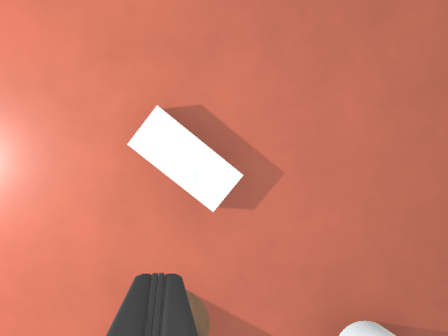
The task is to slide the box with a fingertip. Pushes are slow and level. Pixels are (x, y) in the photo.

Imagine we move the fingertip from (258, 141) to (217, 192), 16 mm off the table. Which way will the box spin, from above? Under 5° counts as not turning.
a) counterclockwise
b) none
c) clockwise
c

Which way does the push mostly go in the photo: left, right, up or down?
down
